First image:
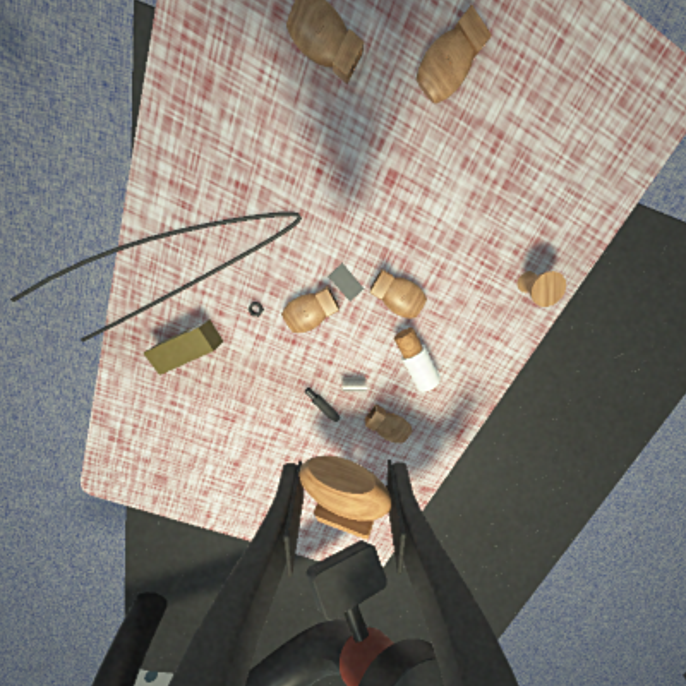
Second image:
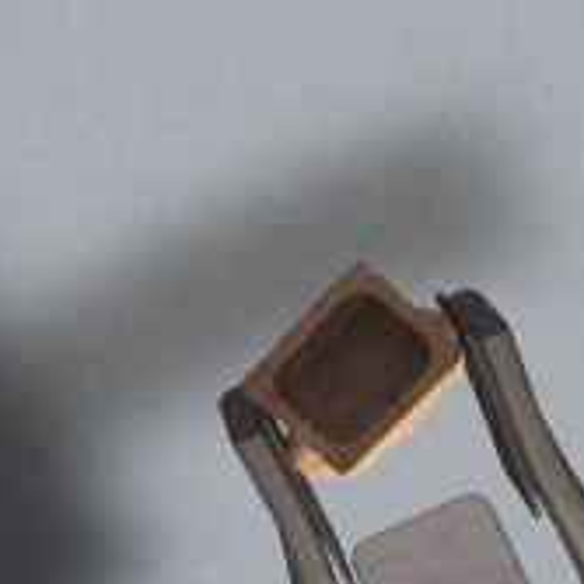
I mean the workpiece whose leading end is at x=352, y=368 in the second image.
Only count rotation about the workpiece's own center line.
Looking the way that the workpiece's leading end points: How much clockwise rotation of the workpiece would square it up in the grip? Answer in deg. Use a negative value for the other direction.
-22
